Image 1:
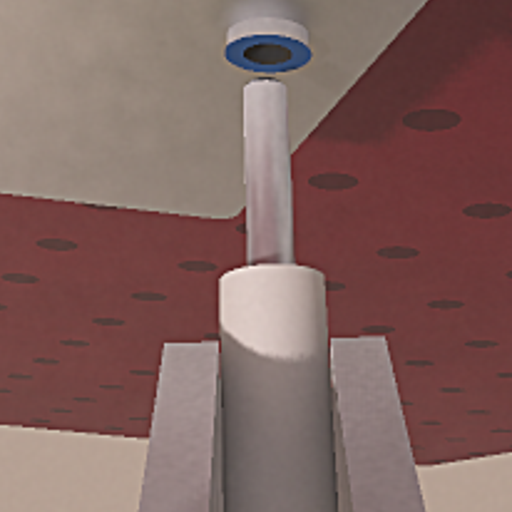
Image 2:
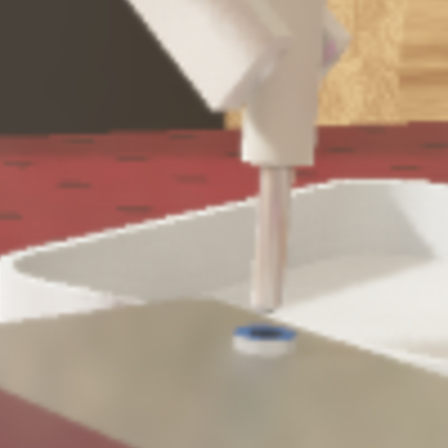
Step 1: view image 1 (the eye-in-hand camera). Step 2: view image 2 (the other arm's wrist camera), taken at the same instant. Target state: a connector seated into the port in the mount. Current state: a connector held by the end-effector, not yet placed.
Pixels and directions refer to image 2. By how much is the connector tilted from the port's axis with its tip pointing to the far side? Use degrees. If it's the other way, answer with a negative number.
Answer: -4
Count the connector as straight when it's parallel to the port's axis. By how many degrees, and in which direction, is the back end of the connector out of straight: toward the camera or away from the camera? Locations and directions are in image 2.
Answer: 4°, away from the camera
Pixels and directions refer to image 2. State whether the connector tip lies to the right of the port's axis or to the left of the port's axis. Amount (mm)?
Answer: 0.0 mm
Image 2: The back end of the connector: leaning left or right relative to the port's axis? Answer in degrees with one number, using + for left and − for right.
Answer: -1
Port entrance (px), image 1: [267, 54]
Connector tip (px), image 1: [264, 83]
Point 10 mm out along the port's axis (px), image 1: [264, 156]
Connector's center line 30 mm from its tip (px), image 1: [277, 432]
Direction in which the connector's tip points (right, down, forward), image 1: [-0.02, -0.87, 0.50]
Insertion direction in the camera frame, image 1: [0.04, -0.88, 0.48]
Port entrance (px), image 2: [265, 333]
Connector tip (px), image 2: [266, 310]
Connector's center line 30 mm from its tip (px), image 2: [285, 57]
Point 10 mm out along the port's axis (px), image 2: [270, 253]
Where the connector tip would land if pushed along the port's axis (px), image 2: [265, 334]
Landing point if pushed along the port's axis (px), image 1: [265, 54]
